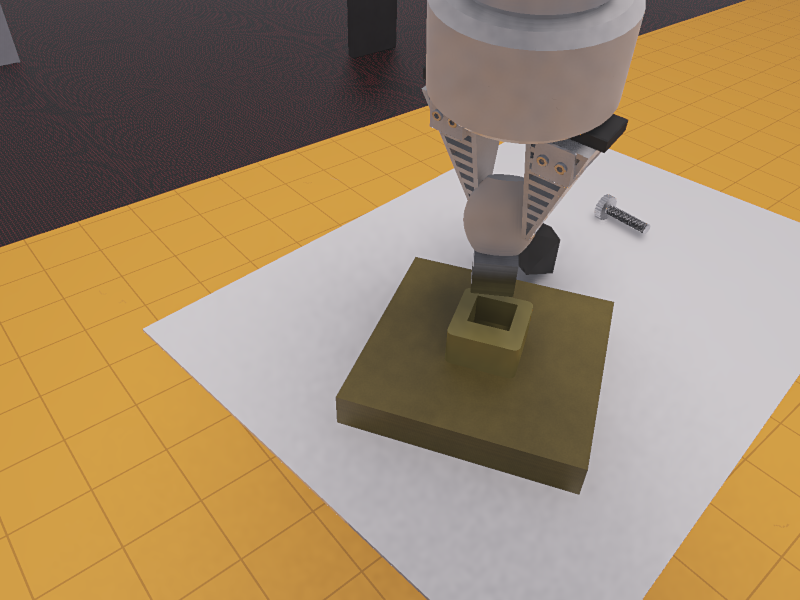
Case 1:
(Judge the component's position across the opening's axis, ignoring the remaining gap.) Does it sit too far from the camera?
Yes.

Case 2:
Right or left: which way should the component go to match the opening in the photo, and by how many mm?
Right, 3 mm

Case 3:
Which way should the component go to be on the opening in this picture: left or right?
right

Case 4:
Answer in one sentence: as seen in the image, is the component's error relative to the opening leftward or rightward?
Its error is leftward.

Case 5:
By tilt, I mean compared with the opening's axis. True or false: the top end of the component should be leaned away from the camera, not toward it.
True

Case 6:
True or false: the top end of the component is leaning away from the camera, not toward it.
False

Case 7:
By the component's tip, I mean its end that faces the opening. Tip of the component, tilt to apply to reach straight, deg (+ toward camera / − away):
2°

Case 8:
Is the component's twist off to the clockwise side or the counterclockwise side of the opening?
counterclockwise

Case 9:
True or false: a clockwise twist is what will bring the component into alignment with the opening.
True

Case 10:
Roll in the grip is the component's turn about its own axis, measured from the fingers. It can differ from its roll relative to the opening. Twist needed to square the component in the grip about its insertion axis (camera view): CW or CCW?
CW
